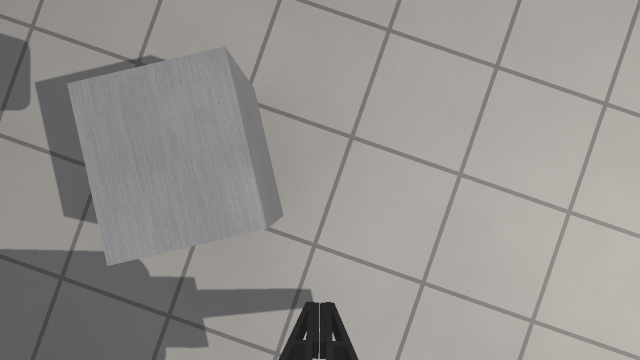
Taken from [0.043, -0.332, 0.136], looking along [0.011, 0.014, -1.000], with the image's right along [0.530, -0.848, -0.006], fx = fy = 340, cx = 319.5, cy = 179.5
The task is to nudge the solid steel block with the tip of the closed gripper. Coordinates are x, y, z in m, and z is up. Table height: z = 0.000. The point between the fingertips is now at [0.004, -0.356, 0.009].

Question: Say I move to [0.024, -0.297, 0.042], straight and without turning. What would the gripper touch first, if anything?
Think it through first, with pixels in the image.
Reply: Path of the gripper's tip: [319, 310] to [177, 178]
Height above the table: 0.009 m to 0.042 m
After 0.041 m, a finger hits the solid steel block at [230, 232].
Answer: The solid steel block
